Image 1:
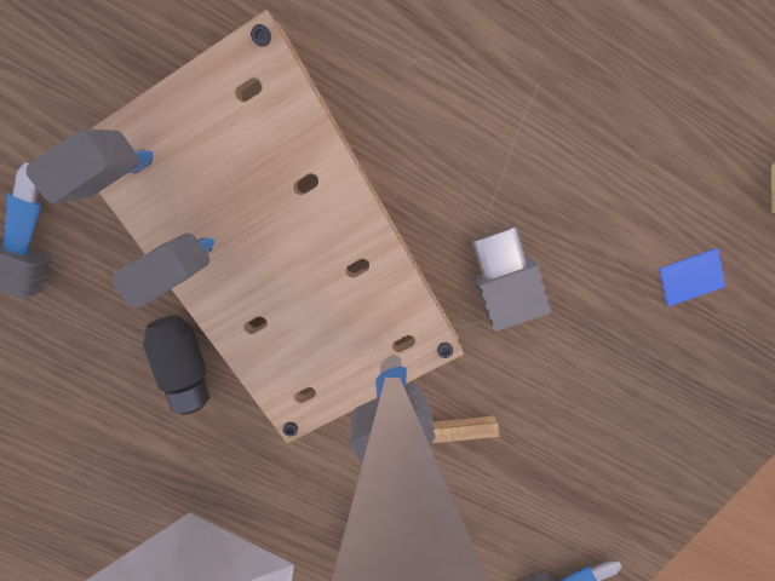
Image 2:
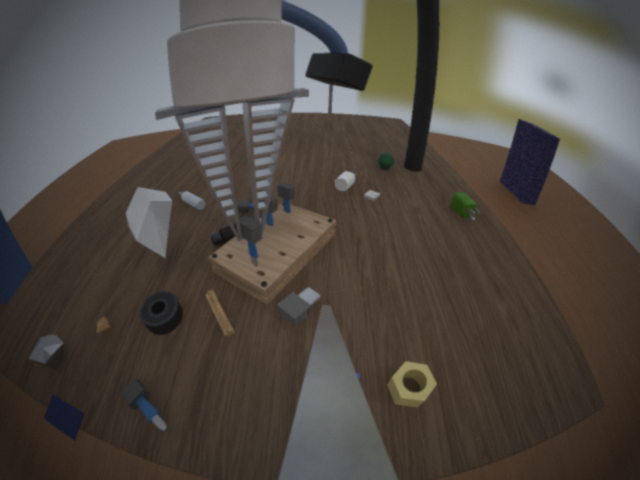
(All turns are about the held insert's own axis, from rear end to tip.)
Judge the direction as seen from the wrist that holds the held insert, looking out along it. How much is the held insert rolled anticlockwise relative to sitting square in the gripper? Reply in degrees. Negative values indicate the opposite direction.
30
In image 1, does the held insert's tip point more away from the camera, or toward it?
away
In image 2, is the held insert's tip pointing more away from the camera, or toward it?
away
